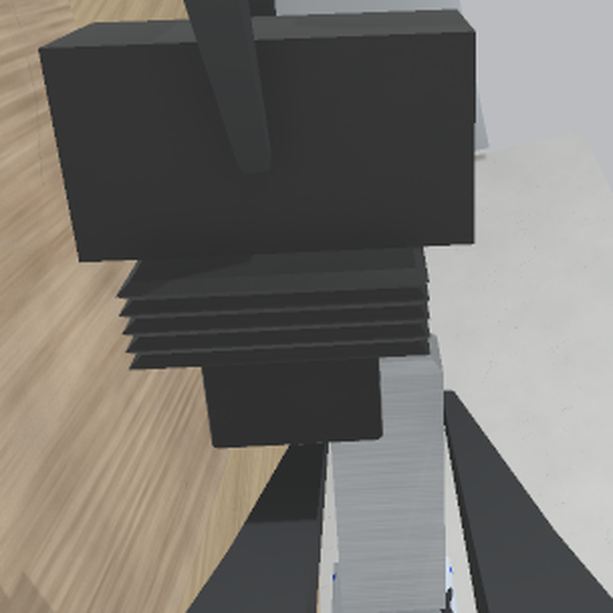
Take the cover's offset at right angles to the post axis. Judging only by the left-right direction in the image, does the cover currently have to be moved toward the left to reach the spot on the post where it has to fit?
No
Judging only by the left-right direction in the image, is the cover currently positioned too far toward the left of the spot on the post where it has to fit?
Yes
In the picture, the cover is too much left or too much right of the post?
Too much left
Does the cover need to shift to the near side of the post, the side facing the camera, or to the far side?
far
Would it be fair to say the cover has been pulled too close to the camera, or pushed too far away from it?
pulled
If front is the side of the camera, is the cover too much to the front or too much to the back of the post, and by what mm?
Too much to the front, 24.9 mm.
